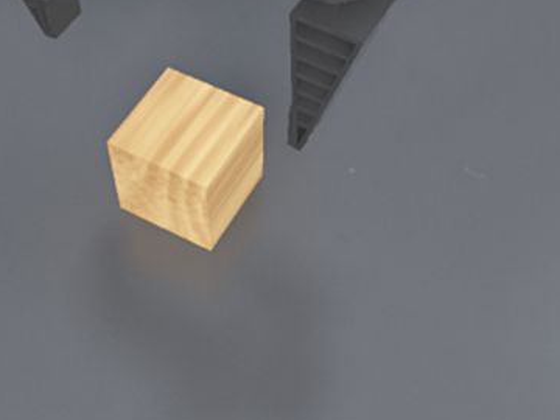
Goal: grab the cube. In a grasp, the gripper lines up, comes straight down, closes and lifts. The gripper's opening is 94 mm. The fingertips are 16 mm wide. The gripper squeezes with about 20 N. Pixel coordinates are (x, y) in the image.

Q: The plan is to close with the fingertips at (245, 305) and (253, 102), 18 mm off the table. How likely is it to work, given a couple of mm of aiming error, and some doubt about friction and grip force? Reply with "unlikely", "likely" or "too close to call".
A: unlikely
